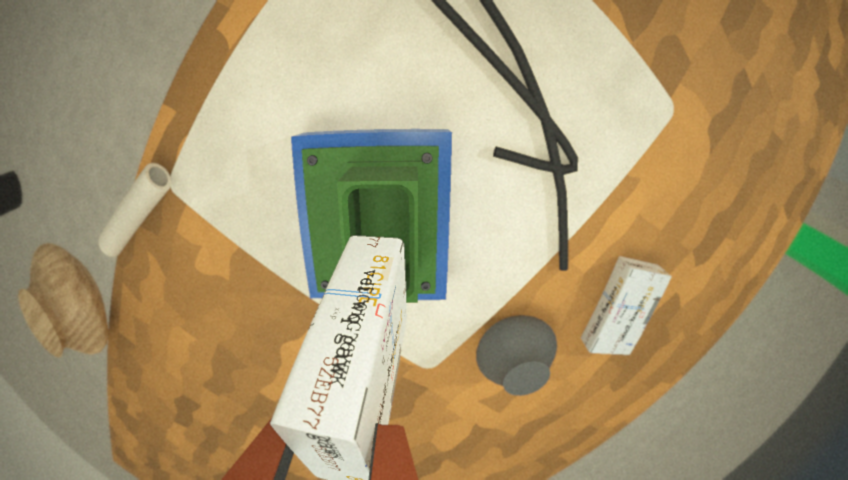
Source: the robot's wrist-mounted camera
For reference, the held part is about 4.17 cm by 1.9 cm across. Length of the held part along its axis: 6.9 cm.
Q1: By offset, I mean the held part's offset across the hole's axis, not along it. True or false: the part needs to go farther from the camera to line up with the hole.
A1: False

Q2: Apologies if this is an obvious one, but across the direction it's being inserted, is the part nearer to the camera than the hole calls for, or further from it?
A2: further

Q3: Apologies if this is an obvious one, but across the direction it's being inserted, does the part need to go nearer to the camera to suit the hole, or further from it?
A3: nearer

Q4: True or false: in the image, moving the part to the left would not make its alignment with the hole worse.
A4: True

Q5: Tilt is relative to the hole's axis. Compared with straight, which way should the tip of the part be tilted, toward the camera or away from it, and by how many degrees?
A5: Away from the camera, 13.4°

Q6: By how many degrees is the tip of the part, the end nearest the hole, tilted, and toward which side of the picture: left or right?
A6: 3.5° to the right
